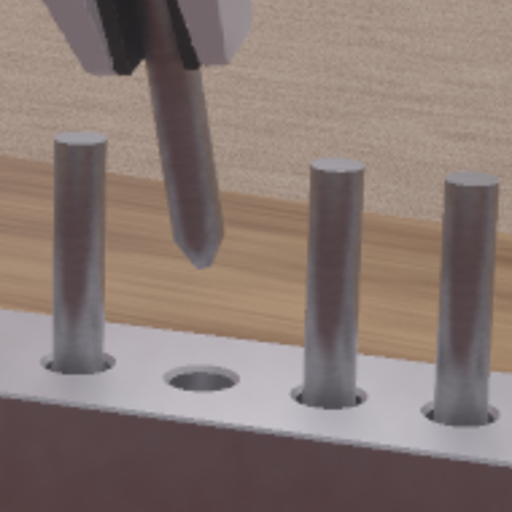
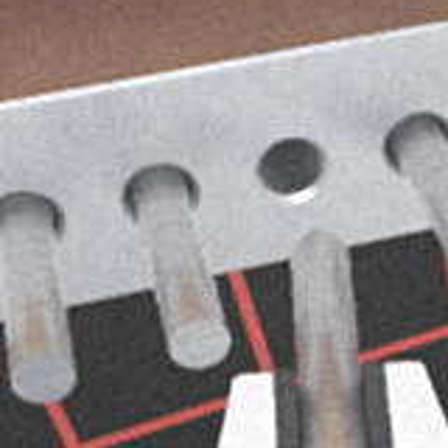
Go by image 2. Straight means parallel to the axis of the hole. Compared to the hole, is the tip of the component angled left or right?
Right.
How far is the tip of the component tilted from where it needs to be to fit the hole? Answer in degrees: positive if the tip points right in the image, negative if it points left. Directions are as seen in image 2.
+10°
